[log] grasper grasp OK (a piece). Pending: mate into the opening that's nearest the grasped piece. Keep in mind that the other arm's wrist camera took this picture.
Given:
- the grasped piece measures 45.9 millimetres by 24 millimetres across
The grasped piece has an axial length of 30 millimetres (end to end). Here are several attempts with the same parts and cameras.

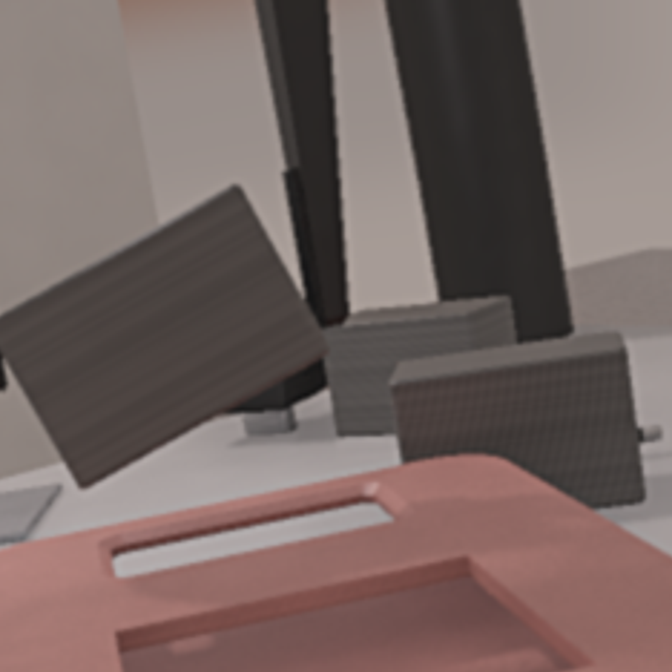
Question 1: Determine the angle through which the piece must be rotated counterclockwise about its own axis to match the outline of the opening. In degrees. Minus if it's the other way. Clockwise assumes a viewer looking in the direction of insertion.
6

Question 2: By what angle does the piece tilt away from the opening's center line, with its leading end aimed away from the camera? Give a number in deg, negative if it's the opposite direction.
-7

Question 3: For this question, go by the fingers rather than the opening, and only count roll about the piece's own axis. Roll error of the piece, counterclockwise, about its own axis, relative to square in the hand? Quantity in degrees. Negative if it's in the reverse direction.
-8

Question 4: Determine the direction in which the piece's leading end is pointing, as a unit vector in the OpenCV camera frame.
[0.49, 0.87, 0.09]

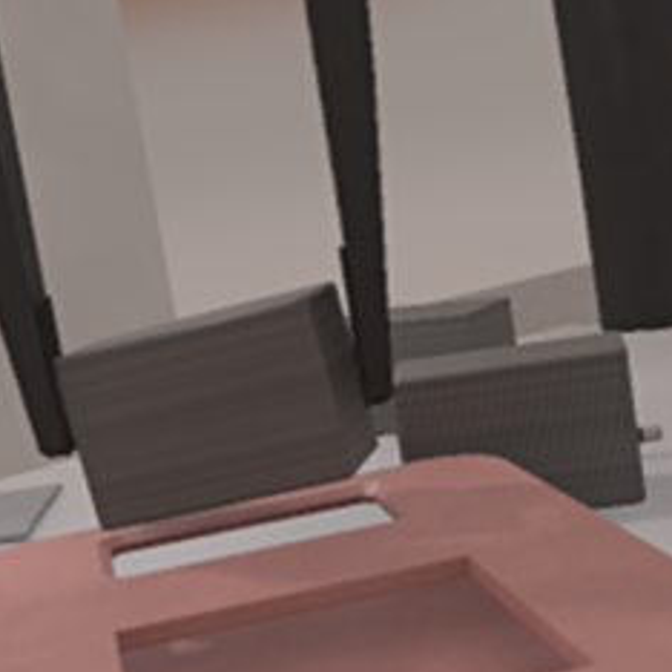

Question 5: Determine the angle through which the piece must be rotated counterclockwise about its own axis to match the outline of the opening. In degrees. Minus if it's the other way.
24

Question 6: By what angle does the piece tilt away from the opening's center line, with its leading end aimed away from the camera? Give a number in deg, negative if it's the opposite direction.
-2

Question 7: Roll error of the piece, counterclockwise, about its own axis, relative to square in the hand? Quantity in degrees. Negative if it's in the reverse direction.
-14

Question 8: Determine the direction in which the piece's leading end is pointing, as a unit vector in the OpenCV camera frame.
[0.26, 0.95, 0.15]

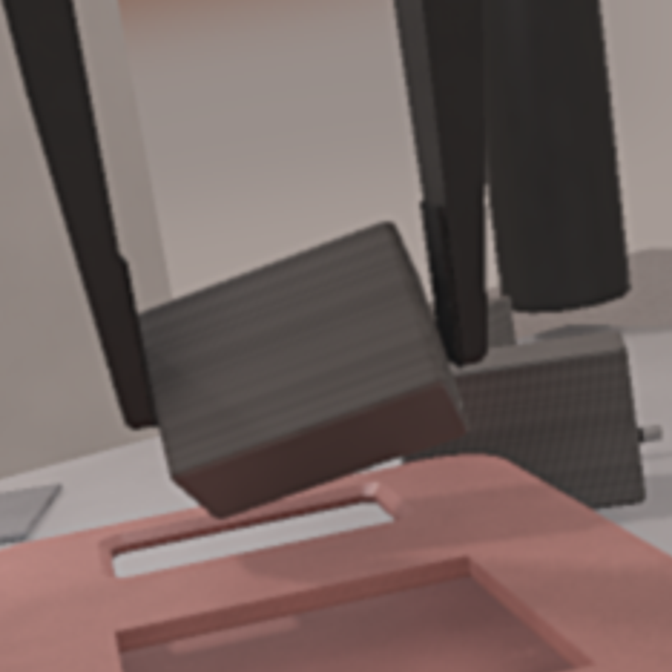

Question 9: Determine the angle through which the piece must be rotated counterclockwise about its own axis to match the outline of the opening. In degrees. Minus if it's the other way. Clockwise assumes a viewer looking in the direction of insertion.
19

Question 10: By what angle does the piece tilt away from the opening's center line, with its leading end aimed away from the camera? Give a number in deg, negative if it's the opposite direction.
-34

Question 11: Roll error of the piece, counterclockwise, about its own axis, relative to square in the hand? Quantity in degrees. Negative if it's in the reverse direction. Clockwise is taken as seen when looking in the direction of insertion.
-19

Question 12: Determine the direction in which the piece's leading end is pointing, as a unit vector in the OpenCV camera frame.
[0.25, 0.88, -0.40]

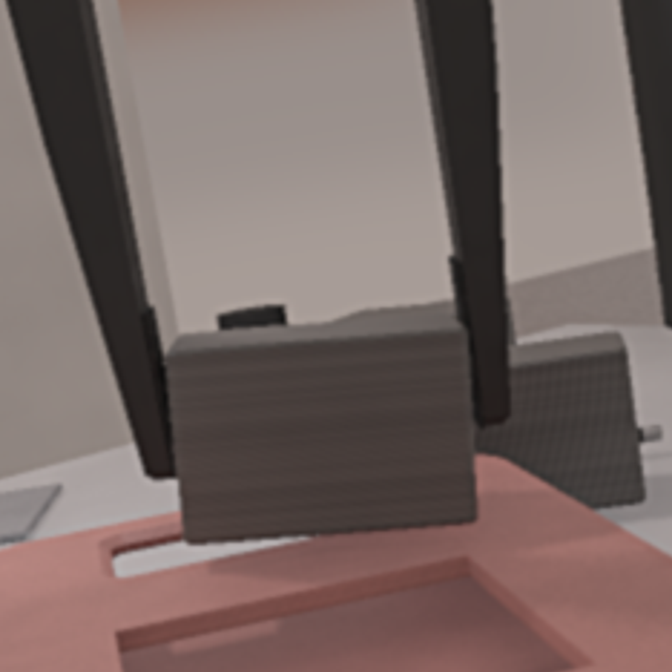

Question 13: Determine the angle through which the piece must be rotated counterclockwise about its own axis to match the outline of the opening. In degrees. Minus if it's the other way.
10

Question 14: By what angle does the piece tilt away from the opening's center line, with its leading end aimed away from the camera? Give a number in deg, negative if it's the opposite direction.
0

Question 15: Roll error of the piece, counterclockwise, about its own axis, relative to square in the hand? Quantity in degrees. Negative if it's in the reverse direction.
0

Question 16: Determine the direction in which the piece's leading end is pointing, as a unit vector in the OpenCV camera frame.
[0.08, 0.98, 0.18]

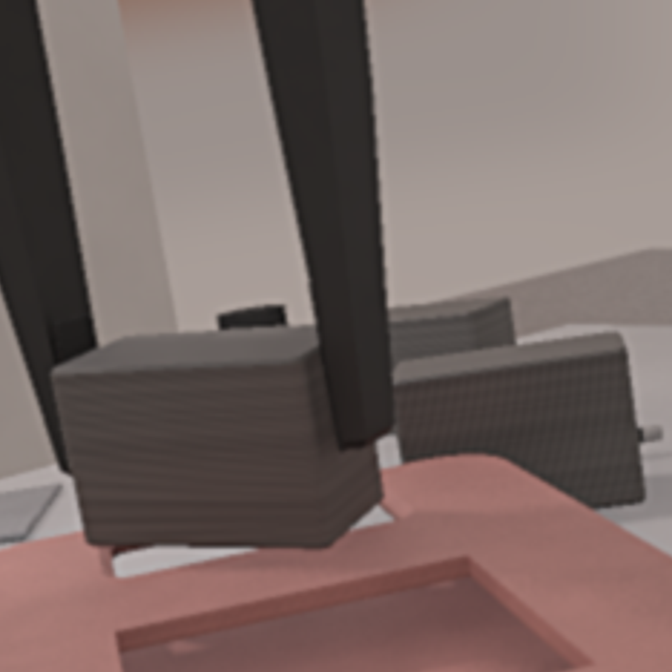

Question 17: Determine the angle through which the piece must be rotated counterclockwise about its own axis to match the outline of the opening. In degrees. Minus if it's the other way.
36

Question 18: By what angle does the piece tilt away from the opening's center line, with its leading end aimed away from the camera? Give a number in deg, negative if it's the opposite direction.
4

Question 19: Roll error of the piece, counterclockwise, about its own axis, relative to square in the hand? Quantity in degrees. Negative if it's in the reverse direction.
0

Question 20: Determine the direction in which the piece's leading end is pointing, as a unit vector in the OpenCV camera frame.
[0.15, 0.95, 0.26]

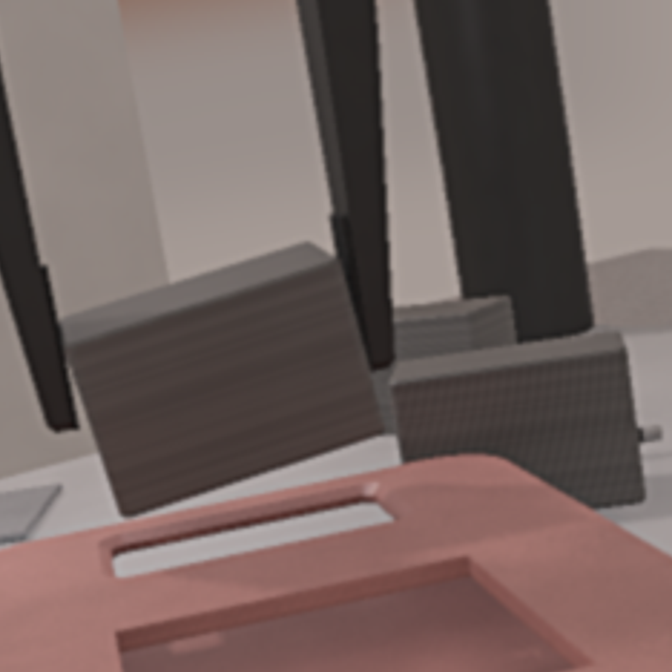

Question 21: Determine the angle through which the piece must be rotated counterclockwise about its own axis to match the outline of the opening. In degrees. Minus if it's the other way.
0

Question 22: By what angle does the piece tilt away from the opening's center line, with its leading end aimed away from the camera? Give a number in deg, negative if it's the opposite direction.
6

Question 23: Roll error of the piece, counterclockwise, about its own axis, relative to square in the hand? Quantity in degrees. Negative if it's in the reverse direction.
0

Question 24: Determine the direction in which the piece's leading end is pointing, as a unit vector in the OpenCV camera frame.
[0.26, 0.92, 0.30]

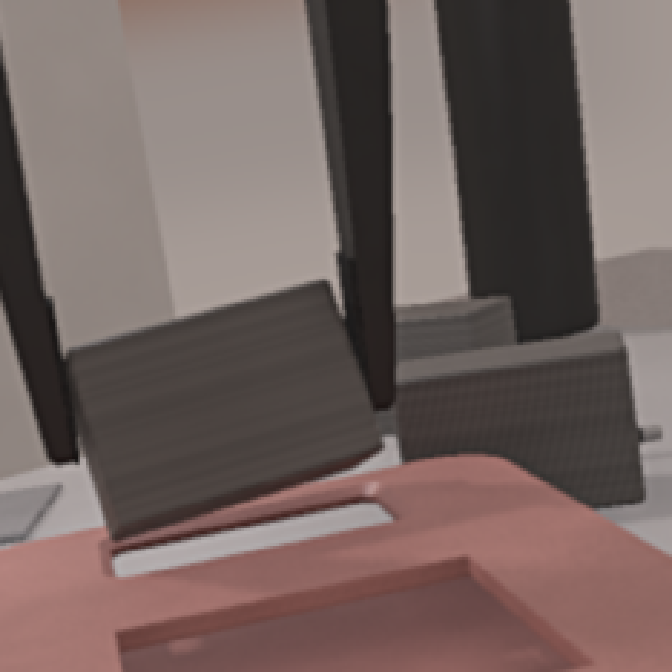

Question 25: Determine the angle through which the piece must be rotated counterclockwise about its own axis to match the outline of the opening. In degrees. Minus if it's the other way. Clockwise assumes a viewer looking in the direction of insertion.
-5

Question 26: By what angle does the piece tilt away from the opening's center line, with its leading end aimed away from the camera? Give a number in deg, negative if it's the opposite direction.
-17

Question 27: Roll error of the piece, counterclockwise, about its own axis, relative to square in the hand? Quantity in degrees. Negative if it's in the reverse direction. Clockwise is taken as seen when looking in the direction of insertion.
5

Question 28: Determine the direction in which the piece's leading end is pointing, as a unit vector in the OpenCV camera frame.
[0.31, 0.95, -0.10]
